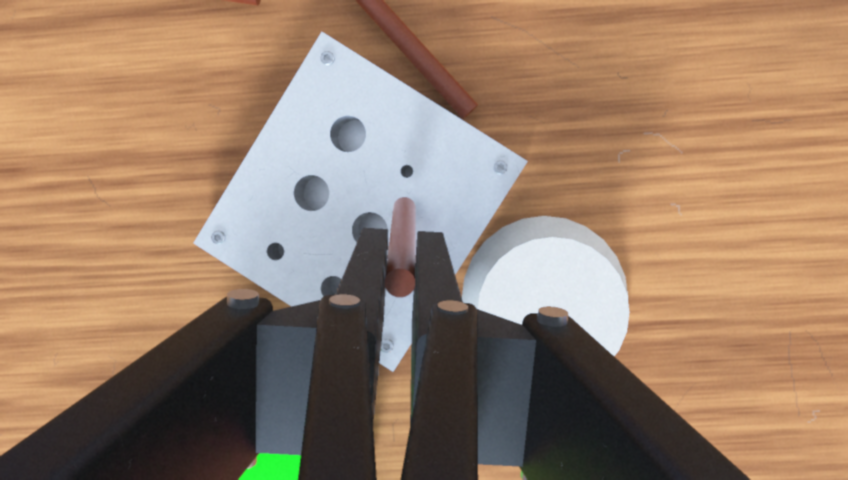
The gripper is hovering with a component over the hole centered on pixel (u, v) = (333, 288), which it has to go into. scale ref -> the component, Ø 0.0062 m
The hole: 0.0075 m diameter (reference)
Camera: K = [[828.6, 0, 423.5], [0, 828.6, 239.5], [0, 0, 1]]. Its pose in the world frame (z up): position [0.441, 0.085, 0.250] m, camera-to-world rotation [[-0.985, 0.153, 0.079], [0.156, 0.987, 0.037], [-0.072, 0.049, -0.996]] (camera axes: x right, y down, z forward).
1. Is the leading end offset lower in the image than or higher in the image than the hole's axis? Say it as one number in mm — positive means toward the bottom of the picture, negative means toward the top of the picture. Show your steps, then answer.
Leading end at (404, 207), hole at (333, 288)
Gap along the axis ≈ 6.8 mm
Pushed straight in, it lands at (406, 207)
Its miss has a component of 81.3 px toward the top of the picture
Scale that way ≈ 3.48 px/mm
Offset = 81.3 / 3.48 = 23.4 mm
Answer: -23.4
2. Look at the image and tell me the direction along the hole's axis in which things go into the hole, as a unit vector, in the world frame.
[0.00, 0.00, -1.00]
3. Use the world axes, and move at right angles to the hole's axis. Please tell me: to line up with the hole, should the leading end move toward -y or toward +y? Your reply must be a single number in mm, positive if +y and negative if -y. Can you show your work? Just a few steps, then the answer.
Move to the right ≈ -21.3 mm, along [-0.99, 0.16, 0.00]
Move toward the bottom of the picture ≈ 23.3 mm, along [0.16, 0.99, 0.00]
y: -21.3 × 0.16 + 23.3 × 0.99 = 19.7 mm
Answer: 19.7
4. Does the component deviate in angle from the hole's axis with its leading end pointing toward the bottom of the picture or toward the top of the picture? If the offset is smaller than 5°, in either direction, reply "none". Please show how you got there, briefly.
Leading end at (404, 207)
50 mm back along its center line: (401, 261)
If it were straight, that would be at (382, 210)
The difference has a component of 51.9 px toward the bottom of the picture
At about 4.59 px/mm, that's 51.9 / 4.59 = 11.3 mm
Its rear end leans asin(11.3 / 50) = 13° that way, so its leading end points toward the top of the picture
Answer: Up
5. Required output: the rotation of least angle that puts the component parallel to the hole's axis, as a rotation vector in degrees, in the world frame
[14, 2, 0]
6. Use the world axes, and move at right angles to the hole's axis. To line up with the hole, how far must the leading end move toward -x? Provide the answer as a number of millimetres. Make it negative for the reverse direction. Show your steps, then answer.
Move to the right ≈ -21.3 mm, along [-0.99, 0.16, 0.00]
Move toward the bottom of the picture ≈ 23.3 mm, along [0.16, 0.99, 0.00]
x: -21.3 × -0.99 + 23.3 × 0.16 = 24.8 mm
Answer: -24.8
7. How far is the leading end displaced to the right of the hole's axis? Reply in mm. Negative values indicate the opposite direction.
21.3
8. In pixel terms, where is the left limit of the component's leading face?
(393, 208)
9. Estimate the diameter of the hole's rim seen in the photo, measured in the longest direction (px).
26
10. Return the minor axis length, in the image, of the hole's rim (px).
25
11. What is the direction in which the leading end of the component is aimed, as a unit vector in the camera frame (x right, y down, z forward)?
[-0.01, -0.27, 0.96]
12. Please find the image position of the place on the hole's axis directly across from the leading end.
(328, 291)
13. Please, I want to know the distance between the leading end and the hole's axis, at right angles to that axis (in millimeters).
31.6
